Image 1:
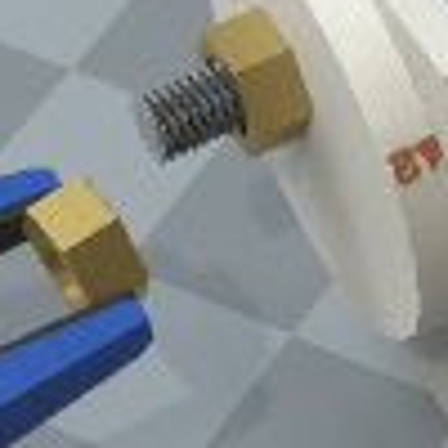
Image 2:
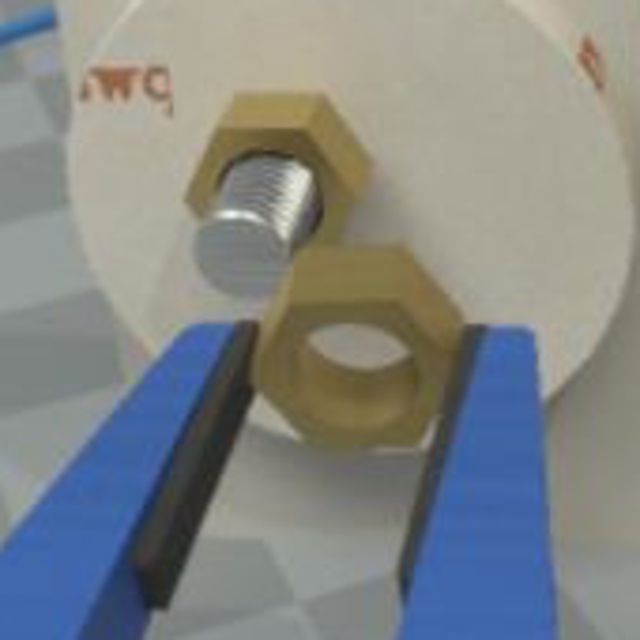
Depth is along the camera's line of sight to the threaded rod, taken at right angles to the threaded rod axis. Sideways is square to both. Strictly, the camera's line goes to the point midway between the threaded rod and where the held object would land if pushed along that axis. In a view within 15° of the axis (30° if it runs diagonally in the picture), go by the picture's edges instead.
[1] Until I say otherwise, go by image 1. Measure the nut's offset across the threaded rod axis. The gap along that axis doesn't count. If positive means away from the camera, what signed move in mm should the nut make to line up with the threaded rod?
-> +8.0 mm
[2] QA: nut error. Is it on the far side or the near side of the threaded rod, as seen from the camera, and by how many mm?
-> Near side, 8.0 mm
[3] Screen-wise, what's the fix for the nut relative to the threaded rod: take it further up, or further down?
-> Take it further up on the screen.
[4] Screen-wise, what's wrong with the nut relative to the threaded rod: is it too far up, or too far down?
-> It's too far down on the screen.
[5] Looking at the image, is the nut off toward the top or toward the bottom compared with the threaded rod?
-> It's off toward the bottom of the image.
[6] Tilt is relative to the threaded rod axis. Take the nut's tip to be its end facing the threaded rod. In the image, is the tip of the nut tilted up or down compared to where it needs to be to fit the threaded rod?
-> up
